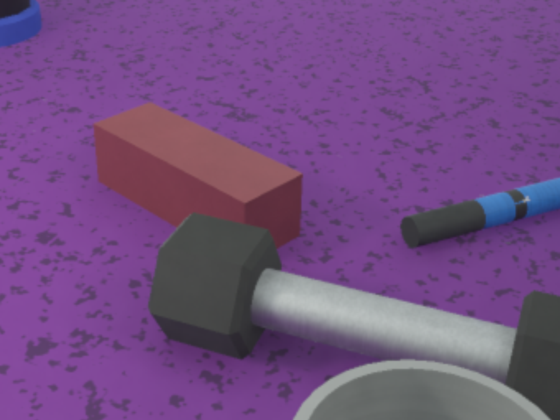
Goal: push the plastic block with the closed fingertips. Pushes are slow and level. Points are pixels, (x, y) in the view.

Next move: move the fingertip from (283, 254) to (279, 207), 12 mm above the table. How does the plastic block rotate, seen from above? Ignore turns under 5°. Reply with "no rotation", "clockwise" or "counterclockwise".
counterclockwise
